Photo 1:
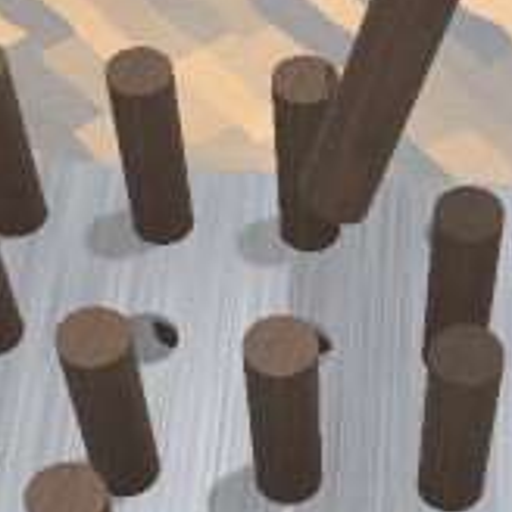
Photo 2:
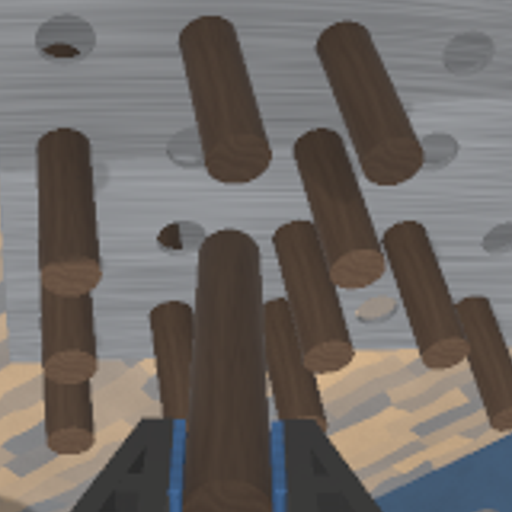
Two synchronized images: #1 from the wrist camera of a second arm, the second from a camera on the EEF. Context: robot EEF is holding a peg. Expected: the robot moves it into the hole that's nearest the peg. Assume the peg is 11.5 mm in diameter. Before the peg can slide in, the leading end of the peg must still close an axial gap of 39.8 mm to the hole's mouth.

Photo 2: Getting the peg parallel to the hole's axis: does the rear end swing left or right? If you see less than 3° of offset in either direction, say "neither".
Right
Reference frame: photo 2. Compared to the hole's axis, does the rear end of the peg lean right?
No
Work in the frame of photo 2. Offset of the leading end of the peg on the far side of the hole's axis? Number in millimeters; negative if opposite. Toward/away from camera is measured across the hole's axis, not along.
-6.1
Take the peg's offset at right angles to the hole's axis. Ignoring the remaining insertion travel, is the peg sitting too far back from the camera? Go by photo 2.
No.
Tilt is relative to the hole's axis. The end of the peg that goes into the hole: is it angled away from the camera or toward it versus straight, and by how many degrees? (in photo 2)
Away from the camera, 20°
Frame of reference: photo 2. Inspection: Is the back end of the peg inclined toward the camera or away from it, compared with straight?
The back end is inclined 20° toward the camera.
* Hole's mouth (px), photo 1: [299, 345]
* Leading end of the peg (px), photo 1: [333, 199]
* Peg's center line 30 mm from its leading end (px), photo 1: [399, 37]
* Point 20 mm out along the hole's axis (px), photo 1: [296, 274]
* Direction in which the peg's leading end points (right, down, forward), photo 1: [-0.34, 0.59, 0.73]
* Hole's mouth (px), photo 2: [193, 147]
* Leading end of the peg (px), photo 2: [229, 257]
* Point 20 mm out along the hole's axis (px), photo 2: [206, 210]
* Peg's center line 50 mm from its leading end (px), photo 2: [228, 418]
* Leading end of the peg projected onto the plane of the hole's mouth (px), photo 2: [200, 124]
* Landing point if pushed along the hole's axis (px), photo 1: [335, 351]
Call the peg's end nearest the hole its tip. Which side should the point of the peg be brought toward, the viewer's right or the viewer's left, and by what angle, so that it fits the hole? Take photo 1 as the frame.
The viewer's right, 19°
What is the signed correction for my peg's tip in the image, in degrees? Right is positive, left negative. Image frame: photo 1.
19°
